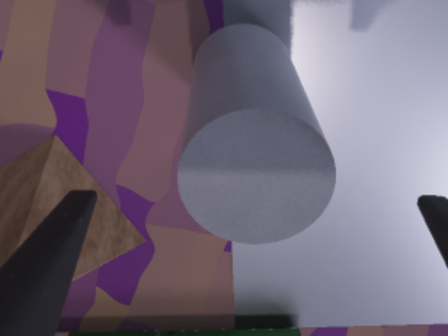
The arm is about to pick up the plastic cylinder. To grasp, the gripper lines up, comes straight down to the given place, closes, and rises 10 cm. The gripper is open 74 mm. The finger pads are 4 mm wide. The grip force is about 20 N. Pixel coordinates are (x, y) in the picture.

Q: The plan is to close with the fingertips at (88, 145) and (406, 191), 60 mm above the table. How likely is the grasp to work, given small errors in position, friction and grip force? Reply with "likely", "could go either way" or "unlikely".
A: could go either way
